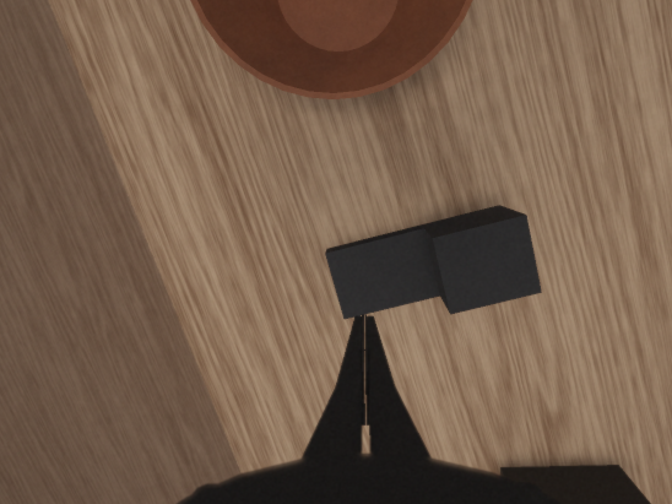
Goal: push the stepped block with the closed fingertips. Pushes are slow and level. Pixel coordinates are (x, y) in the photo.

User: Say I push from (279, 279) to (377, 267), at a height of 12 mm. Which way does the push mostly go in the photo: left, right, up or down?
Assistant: right

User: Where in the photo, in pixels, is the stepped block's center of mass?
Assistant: (449, 260)

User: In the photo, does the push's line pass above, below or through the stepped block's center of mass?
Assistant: Through it

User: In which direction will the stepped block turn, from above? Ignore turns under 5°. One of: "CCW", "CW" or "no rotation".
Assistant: no rotation
